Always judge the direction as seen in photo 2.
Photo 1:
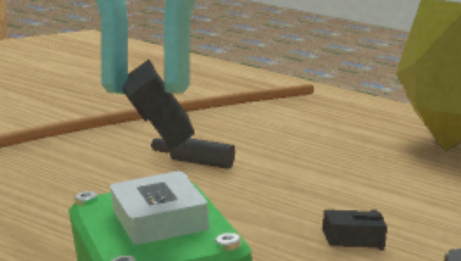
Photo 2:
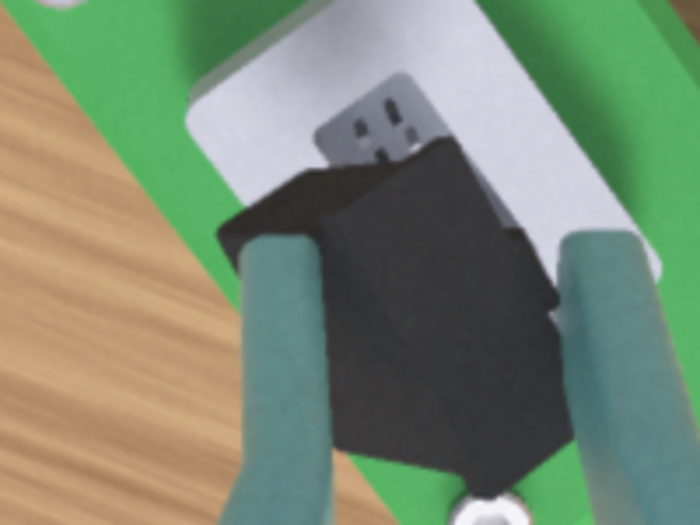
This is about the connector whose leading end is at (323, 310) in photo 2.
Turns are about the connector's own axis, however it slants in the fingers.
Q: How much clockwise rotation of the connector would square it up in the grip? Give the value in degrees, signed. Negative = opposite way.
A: 30
